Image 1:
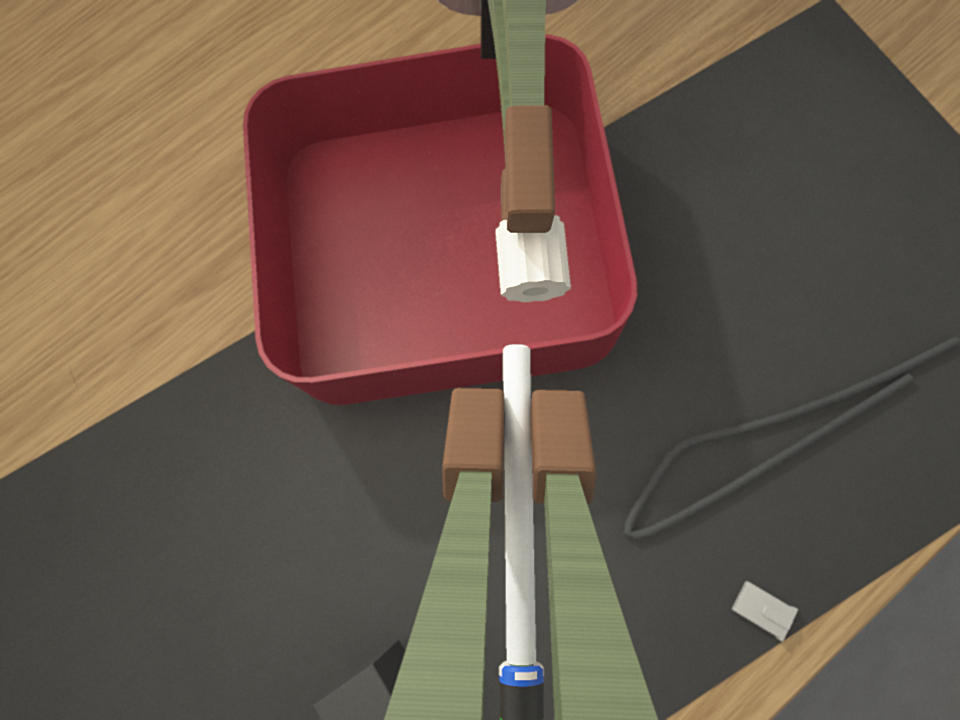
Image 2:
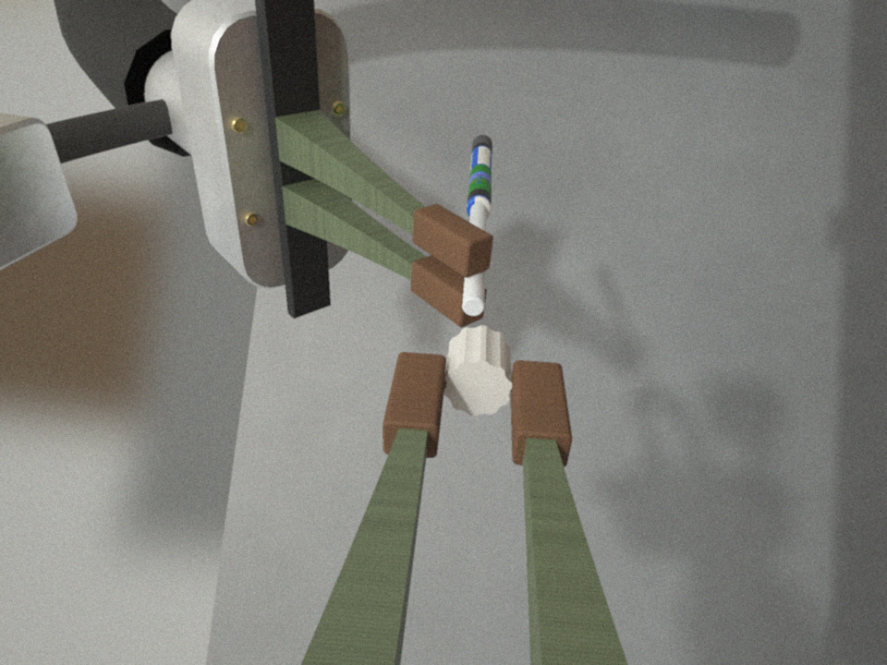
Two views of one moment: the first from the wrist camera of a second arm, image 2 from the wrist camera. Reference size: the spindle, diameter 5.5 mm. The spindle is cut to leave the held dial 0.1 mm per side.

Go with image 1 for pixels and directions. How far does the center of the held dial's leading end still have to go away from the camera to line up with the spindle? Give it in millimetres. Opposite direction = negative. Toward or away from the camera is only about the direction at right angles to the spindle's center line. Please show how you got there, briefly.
Image 1: leading end at (535, 291), spindle at (516, 347)
Image 2: leading end at (479, 352), spindle at (473, 307)
Let g be the gap along the axis, d the offset away from image 1's camera, and s the offset to the right in image 1
s ≈ 4.3 mm
In image 1 it looks 12.0 mm out along the axis: 0.97 g - 0.23 d = 12.0
In image 2 it looks 2.0 mm across the axis (right is positive): 1.0 d - 0.09 s = 2.0
Solving: g = 12.9 mm, d = 2.4 mm
=> -2.4
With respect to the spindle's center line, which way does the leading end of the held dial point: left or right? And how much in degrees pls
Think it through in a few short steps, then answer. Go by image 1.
Leading end at (535, 291)
10 mm back along its center line: (531, 248)
If it were straight, that would be at (534, 248)
The difference has a component of 3.2 px left
At about 4.59 px/mm, that's 3.2 / 4.59 = 0.7 mm
Its tail end leans asin(0.7 / 10) = 4° that way, so its leading end points right
=> 4° right
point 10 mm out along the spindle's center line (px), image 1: (515, 301)
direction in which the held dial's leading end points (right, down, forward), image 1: [0.07, 0.97, -0.21]
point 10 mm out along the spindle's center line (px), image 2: (472, 329)
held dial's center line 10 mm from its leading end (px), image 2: (478, 376)
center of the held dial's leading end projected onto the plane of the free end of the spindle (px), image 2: (480, 322)
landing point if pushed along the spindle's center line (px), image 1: (537, 349)
